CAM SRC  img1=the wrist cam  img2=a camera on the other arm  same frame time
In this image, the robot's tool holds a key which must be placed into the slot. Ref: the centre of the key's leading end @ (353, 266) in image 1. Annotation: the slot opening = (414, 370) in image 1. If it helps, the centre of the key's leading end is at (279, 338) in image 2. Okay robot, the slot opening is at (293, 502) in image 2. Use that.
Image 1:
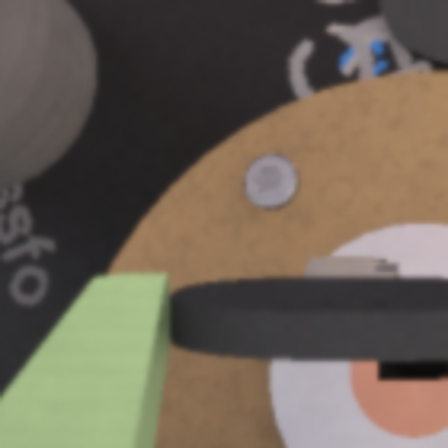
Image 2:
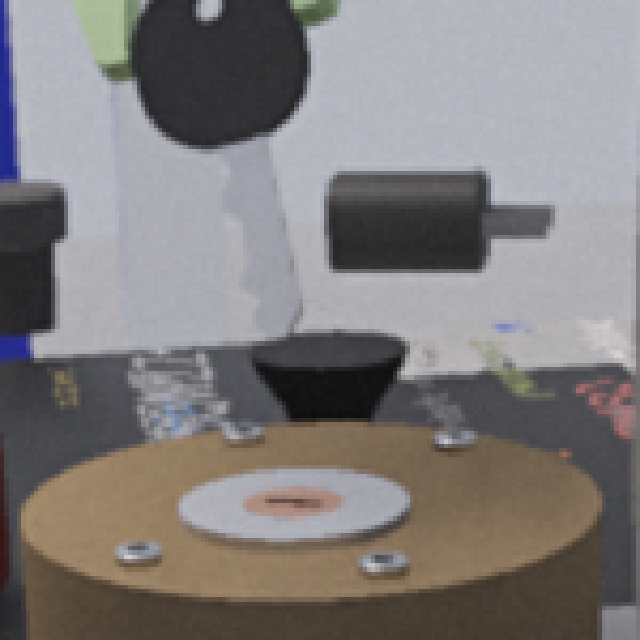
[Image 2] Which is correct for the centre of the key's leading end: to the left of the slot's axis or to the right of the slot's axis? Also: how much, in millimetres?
left, 1.0 mm
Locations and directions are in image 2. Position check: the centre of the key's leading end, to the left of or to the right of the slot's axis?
left
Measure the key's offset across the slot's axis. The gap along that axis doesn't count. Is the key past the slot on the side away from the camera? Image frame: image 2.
No
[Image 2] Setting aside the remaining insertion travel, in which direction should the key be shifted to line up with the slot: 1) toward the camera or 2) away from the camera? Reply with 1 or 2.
2
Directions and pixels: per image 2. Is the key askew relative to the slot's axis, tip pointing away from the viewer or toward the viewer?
toward
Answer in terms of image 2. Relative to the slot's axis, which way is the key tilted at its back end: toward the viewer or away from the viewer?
away
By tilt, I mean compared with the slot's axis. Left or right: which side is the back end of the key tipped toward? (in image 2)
Left
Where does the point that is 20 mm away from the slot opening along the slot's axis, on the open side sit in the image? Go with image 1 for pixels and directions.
(368, 340)
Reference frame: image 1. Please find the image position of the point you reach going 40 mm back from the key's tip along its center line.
(353, 318)
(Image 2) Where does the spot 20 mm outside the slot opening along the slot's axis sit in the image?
(287, 358)
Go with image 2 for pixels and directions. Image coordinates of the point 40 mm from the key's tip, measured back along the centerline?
(216, 40)
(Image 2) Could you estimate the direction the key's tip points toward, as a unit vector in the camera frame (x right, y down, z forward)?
[0.20, 0.98, -0.08]
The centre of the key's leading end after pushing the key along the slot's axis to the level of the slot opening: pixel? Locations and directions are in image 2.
(286, 516)
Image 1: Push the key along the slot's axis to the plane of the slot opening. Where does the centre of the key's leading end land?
(410, 312)
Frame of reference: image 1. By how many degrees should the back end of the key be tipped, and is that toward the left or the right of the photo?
14°, toward the left.
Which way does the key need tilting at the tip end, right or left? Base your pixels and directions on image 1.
Right
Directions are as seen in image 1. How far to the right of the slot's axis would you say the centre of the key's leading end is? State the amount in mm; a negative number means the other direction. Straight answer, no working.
-0.3
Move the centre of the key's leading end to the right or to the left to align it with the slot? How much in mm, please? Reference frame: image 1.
right, 0.3 mm
